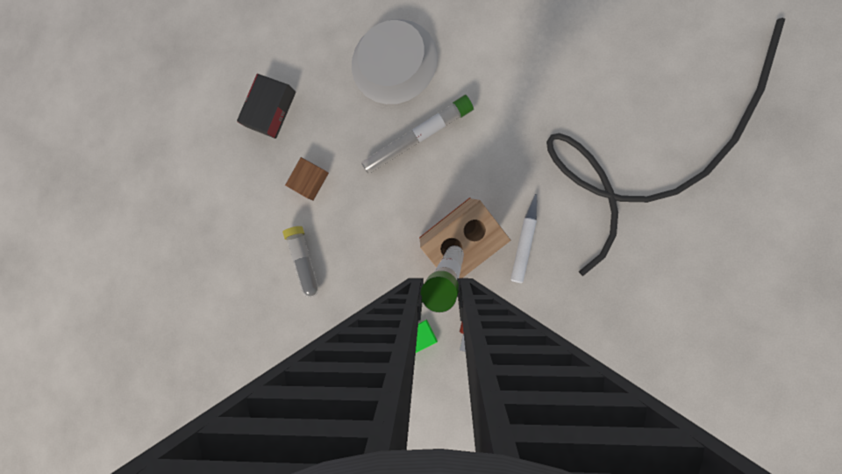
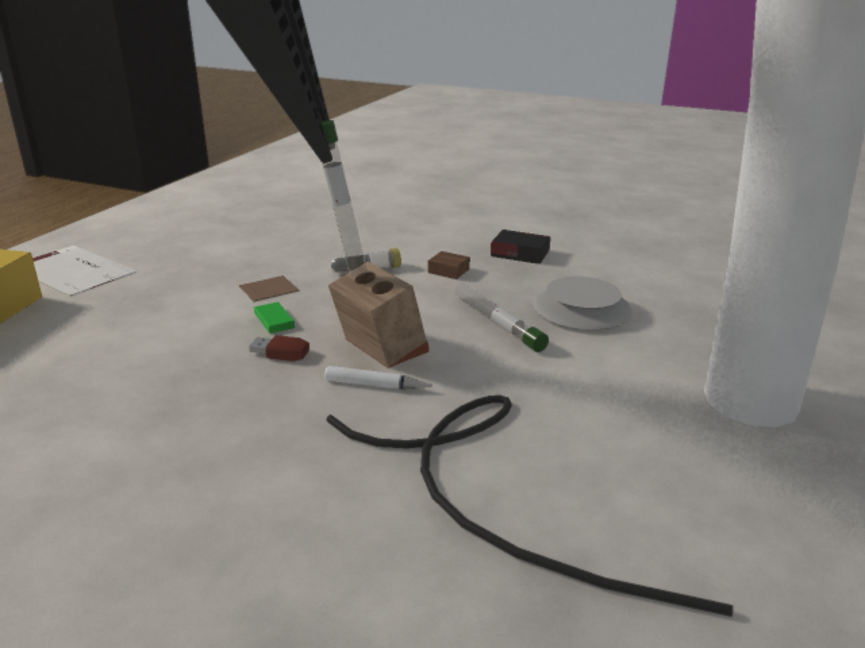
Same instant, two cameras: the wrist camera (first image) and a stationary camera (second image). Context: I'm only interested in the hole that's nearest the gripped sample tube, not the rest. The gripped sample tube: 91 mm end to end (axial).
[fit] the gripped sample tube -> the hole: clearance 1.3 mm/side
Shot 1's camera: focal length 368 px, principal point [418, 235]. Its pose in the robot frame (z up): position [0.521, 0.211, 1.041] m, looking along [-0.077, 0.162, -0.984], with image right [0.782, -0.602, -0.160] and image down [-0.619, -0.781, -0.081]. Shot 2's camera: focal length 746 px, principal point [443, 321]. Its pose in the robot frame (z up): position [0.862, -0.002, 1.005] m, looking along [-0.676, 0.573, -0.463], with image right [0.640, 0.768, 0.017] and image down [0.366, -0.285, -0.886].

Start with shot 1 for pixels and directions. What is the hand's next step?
Tilt the gripped sample tube's tail end 9° right, pivoting on its leading end. Move the gripped sample tube 1.7 mm left and 2.9 mm up in the image. Then guide it straight in.

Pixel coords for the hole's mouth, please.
[451, 248]

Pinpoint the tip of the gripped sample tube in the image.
[455, 254]

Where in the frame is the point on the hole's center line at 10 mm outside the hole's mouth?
[453, 251]

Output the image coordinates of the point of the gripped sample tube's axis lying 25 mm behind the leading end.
[452, 262]

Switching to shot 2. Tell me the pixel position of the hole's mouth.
[365, 277]

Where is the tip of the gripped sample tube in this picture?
[358, 273]

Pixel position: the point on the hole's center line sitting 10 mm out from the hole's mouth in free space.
[361, 264]

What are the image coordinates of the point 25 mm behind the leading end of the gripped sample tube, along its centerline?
[349, 234]

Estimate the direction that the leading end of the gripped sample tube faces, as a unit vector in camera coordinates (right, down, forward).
[0.17, 0.87, 0.46]

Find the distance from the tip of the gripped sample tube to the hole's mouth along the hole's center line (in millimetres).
5.2

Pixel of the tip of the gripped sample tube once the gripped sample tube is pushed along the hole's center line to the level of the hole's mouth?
[360, 280]

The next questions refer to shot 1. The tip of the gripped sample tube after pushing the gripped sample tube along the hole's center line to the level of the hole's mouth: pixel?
[454, 253]

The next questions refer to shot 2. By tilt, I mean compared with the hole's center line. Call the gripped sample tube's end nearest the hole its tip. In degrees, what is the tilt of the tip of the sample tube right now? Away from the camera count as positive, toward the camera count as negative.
-9°

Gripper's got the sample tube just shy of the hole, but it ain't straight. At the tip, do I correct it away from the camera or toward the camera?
Away
